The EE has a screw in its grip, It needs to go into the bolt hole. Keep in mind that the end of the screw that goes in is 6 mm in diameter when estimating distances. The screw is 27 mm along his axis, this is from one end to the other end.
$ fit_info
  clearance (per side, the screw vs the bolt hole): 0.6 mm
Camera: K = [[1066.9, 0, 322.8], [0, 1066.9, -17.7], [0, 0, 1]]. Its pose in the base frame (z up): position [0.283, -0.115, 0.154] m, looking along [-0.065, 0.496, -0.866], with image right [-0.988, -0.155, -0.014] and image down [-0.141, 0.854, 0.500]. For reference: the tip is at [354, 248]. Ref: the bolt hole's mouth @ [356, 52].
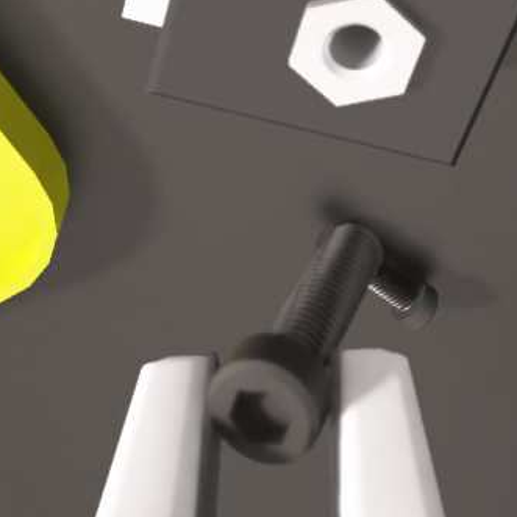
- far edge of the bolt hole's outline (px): [357, 75]
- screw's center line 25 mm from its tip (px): [268, 402]
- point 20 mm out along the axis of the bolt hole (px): [359, 152]
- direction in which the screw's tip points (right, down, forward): [0.30, -0.25, 0.92]
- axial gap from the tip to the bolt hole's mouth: 34.1 mm
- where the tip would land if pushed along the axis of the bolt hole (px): [351, 57]
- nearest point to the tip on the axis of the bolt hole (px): [361, 242]

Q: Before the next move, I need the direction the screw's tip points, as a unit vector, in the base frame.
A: [-0.32, 0.19, -0.93]

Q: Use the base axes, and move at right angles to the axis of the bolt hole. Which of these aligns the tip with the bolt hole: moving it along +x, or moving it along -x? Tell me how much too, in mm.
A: -x, 0.5 mm

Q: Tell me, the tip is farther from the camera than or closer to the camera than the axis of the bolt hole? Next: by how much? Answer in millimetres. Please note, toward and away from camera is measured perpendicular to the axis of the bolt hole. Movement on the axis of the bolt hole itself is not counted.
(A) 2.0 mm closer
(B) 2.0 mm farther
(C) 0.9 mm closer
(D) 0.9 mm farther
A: D

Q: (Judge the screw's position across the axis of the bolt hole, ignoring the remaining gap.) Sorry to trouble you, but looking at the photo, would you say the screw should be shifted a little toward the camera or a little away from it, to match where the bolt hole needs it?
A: toward

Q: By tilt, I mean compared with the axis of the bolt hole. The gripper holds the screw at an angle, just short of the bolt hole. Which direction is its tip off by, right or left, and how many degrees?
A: Right, 16 degrees

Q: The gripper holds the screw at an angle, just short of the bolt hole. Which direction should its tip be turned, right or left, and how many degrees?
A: Left, 16 degrees

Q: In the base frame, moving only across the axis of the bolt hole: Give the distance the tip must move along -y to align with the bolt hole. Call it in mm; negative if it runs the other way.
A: 1.0

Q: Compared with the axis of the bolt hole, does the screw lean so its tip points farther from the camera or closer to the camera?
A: farther

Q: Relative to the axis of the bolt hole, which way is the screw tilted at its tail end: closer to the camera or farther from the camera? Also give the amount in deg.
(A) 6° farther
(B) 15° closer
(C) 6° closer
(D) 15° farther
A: B

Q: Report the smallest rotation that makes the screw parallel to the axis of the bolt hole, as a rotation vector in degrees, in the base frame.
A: [-11, -19, 0]
